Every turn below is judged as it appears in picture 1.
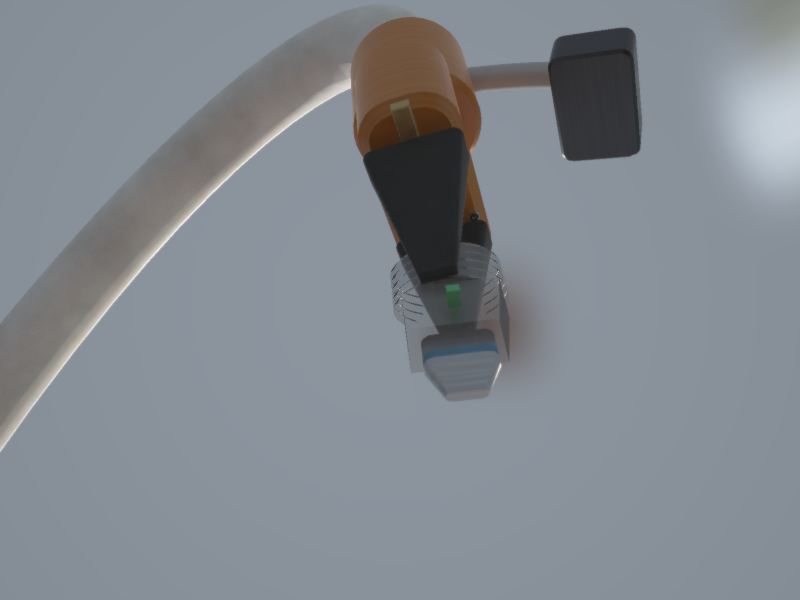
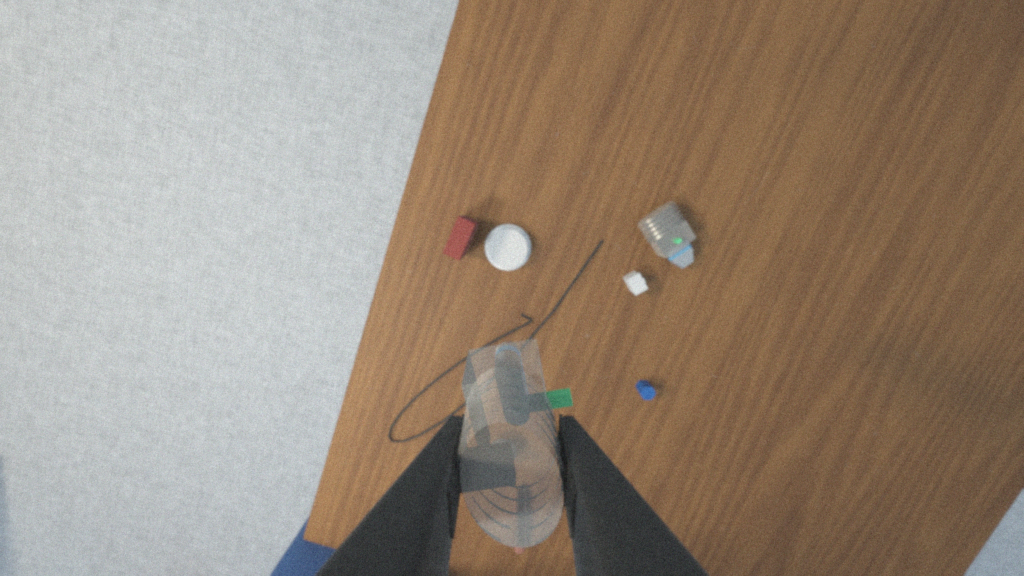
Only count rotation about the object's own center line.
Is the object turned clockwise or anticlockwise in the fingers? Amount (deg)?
clockwise, 10.7°
